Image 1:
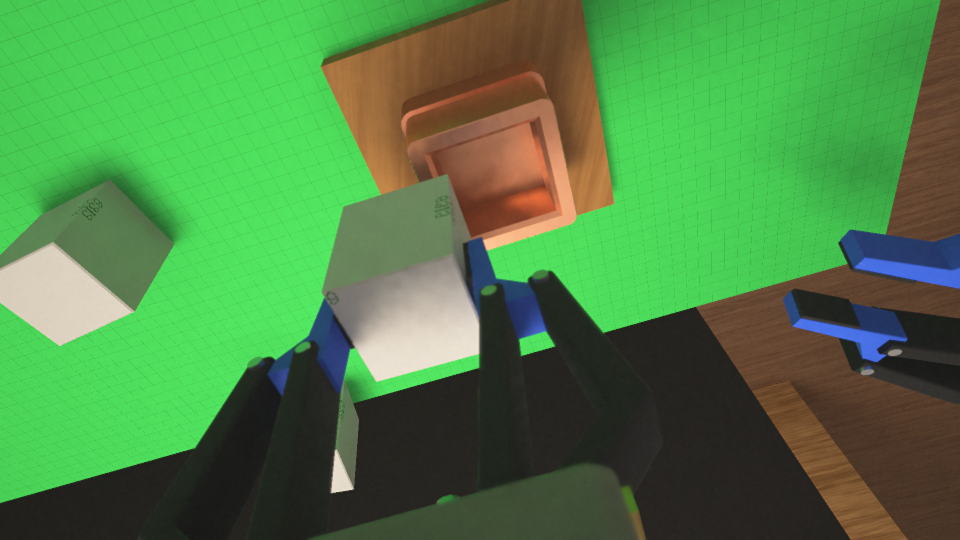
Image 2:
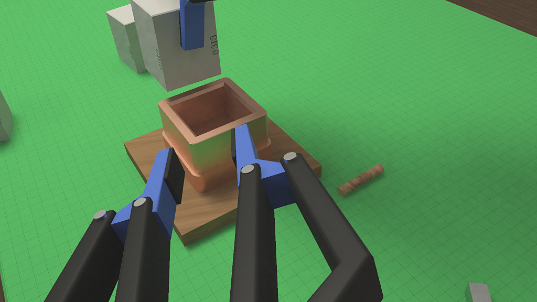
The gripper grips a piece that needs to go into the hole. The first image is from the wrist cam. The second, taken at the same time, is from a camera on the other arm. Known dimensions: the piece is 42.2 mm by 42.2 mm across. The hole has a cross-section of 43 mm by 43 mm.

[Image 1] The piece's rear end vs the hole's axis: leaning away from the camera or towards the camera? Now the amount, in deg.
1° towards
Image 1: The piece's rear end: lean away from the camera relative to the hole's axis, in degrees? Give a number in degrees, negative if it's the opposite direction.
-1
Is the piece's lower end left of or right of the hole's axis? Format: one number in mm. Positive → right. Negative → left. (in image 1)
-36.3
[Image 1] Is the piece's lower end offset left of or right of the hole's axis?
left
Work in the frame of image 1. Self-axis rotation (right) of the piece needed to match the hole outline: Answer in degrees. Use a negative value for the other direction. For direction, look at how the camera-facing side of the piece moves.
0
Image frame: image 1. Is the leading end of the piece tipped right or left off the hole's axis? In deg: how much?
2° right
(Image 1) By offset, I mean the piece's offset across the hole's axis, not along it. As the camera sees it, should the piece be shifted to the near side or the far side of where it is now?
the near side
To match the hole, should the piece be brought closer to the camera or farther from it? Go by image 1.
Closer
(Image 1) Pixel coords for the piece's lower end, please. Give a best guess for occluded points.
[414, 233]
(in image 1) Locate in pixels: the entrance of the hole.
[497, 186]
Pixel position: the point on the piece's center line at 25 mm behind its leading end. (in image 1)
[413, 270]
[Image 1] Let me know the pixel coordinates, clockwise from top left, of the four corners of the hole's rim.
[430, 157], [535, 122], [557, 212], [463, 242]
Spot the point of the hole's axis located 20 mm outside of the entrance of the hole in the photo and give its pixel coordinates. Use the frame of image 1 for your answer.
[504, 211]
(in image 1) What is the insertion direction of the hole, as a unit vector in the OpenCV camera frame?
[-0.12, -0.60, 0.79]
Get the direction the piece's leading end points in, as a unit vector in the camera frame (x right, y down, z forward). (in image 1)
[-0.08, -0.58, 0.81]
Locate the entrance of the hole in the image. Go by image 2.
[210, 107]
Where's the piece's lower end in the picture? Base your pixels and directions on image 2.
[182, 71]
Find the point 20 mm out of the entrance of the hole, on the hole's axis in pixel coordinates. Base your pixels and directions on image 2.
[207, 83]
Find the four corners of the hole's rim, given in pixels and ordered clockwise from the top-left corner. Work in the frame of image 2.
[170, 103], [223, 83], [252, 111], [196, 134]
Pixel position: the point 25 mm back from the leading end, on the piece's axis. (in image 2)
[177, 40]
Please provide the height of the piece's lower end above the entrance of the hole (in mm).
11.8
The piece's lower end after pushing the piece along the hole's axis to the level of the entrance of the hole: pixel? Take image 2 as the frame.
[185, 85]
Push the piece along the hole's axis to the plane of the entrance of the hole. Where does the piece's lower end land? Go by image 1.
[414, 218]
